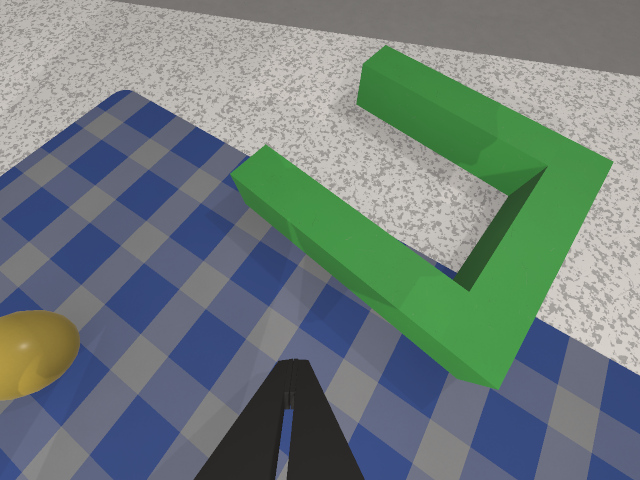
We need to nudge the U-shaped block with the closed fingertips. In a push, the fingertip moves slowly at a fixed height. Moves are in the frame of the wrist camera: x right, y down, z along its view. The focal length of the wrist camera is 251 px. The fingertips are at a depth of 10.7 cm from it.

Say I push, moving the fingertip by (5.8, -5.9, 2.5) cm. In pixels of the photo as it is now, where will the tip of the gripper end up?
(409, 228)

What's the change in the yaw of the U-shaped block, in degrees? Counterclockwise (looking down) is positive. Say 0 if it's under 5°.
0
